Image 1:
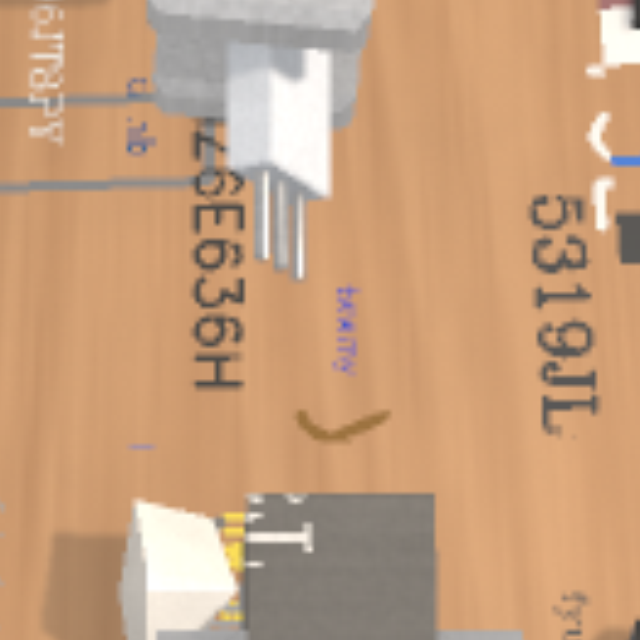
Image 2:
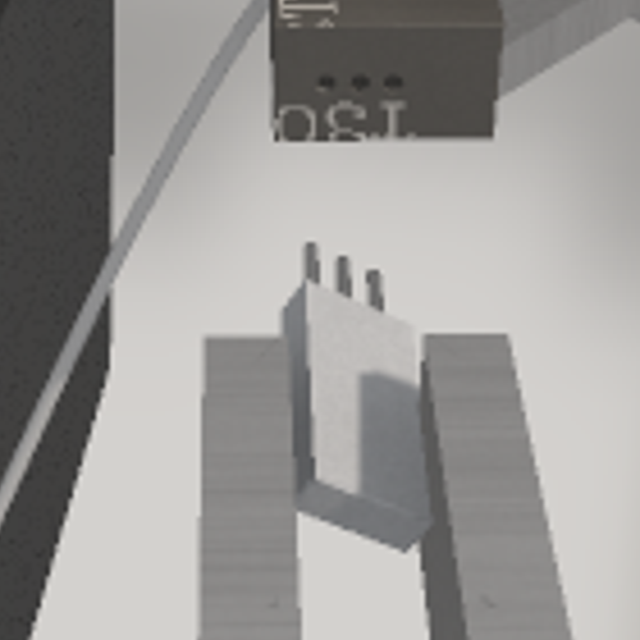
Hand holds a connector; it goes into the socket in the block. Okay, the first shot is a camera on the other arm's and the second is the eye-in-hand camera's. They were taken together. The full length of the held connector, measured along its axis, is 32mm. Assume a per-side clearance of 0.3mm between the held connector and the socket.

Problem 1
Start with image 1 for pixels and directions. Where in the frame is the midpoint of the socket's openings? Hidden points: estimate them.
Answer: (331,523)

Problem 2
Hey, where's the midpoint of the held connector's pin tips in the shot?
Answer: (280,268)

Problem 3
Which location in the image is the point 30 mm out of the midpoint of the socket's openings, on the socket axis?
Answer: (328,188)

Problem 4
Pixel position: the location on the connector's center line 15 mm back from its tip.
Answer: (279,109)

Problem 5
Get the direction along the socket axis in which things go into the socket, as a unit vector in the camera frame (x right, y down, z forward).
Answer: [0.00, 0.98, -0.19]

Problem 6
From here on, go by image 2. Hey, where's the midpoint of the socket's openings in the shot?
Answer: (359,84)

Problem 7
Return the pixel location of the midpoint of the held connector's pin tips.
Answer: (342,260)

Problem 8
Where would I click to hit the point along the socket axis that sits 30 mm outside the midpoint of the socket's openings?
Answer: (378,271)

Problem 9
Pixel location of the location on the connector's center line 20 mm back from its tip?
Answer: (353,408)

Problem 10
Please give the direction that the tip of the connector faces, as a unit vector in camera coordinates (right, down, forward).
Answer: [0.00, -0.61, 0.79]

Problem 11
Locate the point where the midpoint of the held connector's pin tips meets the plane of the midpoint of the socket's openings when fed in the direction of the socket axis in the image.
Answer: (331,117)

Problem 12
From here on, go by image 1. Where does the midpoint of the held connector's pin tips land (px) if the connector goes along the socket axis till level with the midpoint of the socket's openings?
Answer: (281,528)

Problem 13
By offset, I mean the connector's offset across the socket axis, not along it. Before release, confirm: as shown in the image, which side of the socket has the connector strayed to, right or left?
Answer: Left

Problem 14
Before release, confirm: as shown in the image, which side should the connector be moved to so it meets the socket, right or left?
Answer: Right

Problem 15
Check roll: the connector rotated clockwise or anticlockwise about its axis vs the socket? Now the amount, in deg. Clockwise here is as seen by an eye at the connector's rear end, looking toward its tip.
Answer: 30° clockwise

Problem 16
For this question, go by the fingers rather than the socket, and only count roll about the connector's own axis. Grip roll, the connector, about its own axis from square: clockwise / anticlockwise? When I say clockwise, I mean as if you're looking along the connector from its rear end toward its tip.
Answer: Clockwise

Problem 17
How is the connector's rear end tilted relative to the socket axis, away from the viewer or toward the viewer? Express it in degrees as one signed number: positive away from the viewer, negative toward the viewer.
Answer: 0

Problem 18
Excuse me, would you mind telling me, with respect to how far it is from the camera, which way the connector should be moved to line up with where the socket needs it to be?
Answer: Nearer the camera

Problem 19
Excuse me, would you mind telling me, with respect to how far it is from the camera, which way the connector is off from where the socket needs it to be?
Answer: Too far from the camera
